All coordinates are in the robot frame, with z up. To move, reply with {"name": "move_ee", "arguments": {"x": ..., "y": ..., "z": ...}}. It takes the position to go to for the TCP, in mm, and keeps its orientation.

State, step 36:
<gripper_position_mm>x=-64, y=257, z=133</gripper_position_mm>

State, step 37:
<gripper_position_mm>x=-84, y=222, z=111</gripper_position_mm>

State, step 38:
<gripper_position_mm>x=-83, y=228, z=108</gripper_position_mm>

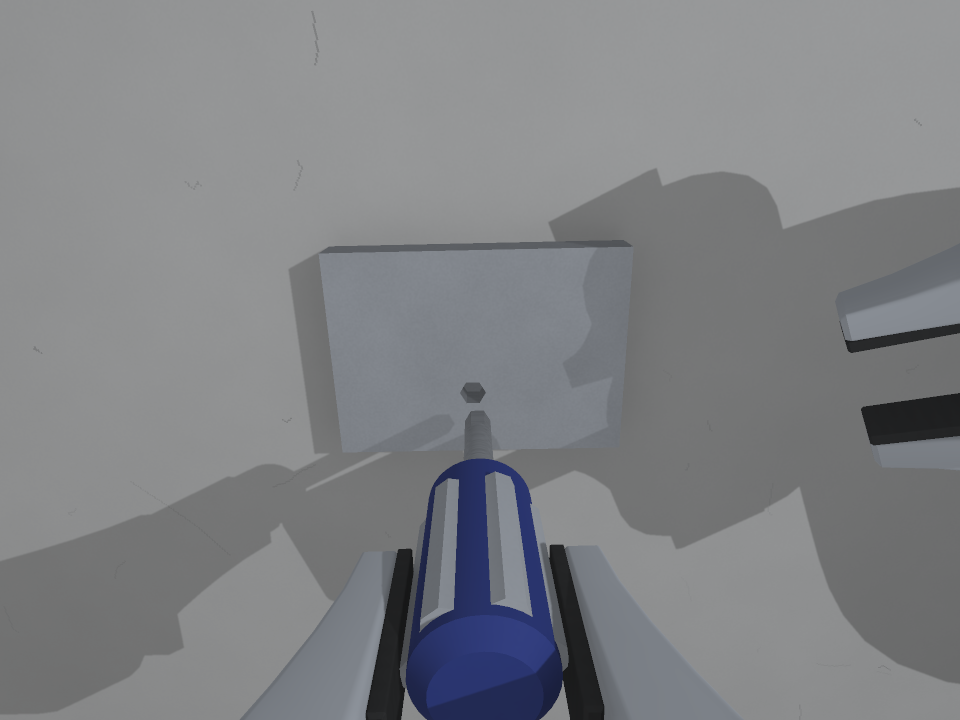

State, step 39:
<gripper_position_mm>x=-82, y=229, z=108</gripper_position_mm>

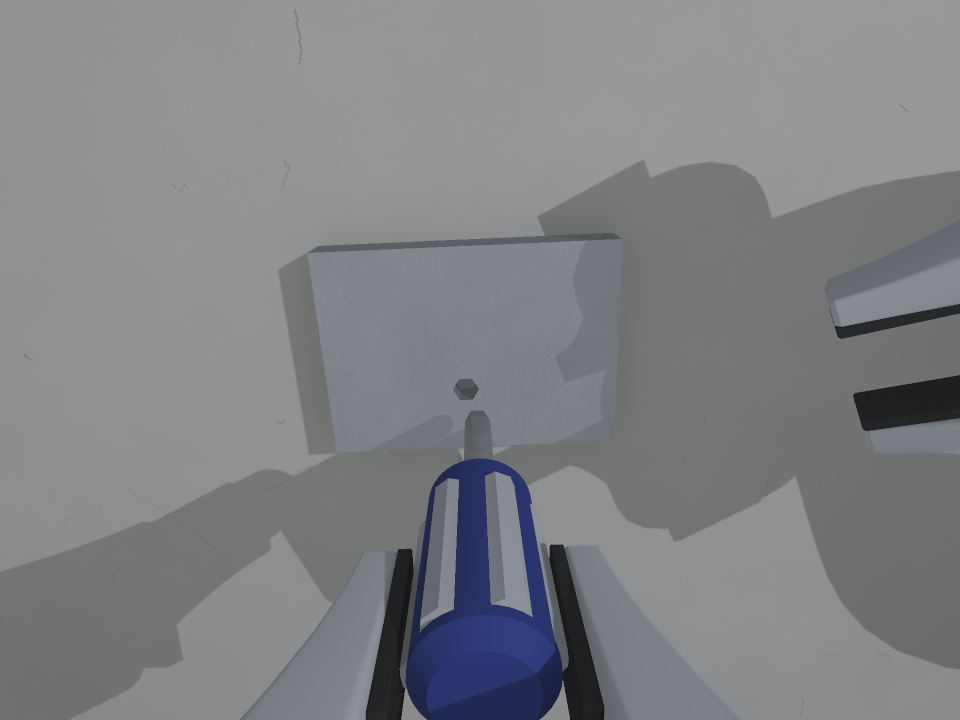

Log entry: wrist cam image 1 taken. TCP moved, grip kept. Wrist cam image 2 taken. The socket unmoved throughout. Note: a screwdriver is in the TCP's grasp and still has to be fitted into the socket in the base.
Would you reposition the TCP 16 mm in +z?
{"name": "move_ee", "arguments": {"x": -82, "y": 229, "z": 124}}

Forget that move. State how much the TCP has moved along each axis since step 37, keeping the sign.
x=2, y=7, z=-3
